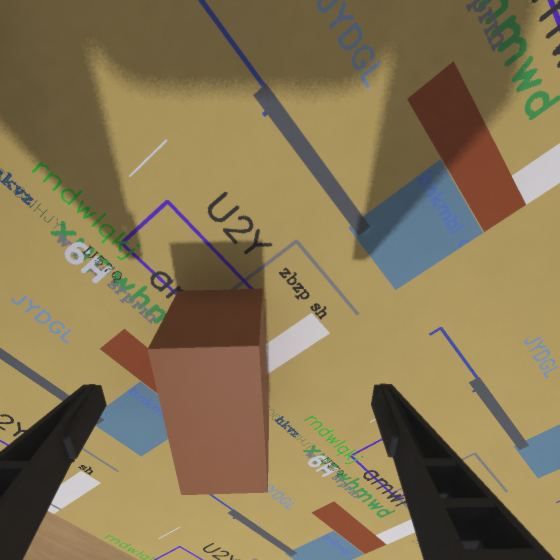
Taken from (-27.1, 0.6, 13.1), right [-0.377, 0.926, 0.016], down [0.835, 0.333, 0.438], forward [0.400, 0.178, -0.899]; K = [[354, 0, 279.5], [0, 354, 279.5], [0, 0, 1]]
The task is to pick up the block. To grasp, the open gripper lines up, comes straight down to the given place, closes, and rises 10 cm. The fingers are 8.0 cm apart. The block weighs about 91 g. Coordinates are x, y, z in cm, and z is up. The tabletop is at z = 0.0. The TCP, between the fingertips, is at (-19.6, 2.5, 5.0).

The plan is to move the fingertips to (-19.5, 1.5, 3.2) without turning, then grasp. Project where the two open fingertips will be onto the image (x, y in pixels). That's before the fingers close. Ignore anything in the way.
(96, 347) and (331, 348)

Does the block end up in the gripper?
Yes

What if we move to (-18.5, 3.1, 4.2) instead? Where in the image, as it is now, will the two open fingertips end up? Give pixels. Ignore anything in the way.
(128, 404) and (367, 403)

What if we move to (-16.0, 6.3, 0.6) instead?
(214, 400) and (383, 400)
